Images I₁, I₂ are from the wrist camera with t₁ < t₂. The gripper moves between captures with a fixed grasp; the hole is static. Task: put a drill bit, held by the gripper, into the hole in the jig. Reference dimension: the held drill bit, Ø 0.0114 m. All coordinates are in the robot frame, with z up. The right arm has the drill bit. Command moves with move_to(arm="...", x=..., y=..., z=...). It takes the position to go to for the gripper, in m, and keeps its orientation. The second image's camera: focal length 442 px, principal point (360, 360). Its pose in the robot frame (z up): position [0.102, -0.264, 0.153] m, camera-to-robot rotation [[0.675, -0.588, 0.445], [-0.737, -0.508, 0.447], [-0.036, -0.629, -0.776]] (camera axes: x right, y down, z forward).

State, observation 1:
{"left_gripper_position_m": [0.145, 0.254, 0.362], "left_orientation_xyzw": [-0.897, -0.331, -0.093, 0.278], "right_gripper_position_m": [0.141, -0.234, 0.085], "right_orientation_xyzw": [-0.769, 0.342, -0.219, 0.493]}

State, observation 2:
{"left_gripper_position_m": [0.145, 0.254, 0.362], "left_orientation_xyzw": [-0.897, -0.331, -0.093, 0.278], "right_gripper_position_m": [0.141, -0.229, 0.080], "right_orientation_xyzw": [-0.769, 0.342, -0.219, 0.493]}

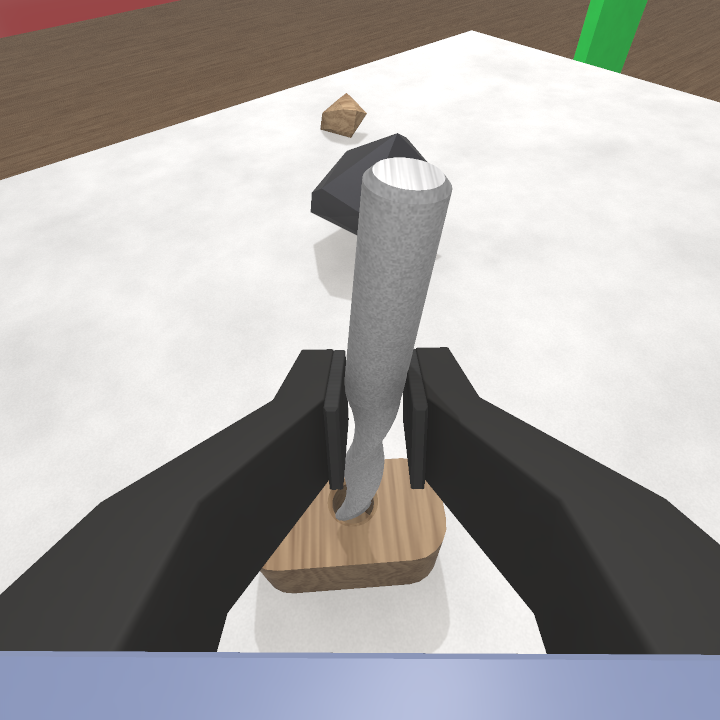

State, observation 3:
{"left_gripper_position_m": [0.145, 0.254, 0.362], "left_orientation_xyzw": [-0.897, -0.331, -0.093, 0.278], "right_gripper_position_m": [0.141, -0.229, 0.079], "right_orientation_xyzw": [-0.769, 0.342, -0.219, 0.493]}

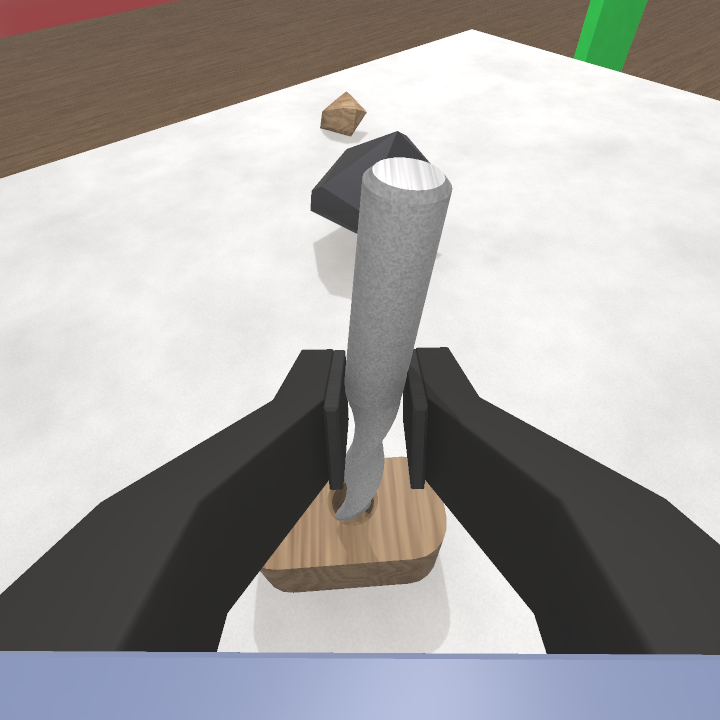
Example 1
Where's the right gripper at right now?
[0.141, -0.229, 0.079]
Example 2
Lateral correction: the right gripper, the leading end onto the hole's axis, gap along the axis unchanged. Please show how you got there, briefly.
Now at [0.141, -0.229, 0.079]
Move by [0.002, 0.003, 0.000]
x: 0.141 + 0.002 = 0.143
y: -0.229 + 0.003 = -0.226
z: 0.079 + 0.000 = 0.079
Answer: move_to(arm="right", x=0.143, y=-0.226, z=0.079)
